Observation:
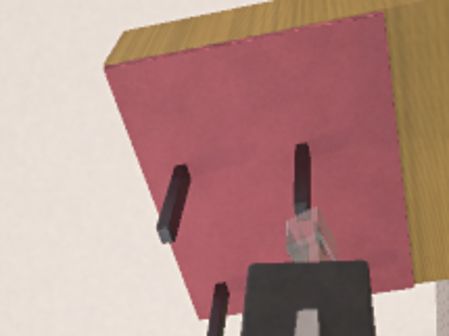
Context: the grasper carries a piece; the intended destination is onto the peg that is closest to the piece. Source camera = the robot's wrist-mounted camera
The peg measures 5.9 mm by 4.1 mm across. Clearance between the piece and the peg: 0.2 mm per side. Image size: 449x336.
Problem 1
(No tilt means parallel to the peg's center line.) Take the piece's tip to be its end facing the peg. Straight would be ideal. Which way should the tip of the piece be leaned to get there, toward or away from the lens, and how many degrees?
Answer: Toward the lens, 6.1°
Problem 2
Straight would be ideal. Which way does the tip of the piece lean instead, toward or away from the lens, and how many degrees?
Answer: Away from the lens, 6.1°
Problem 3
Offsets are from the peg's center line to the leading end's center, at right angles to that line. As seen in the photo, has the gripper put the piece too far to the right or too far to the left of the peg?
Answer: It has put it too far to the right.
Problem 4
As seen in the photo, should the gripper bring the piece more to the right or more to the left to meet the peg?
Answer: It should bring it more to the left.
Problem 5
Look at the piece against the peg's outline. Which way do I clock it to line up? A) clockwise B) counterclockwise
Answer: A
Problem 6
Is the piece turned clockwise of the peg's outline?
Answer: No.
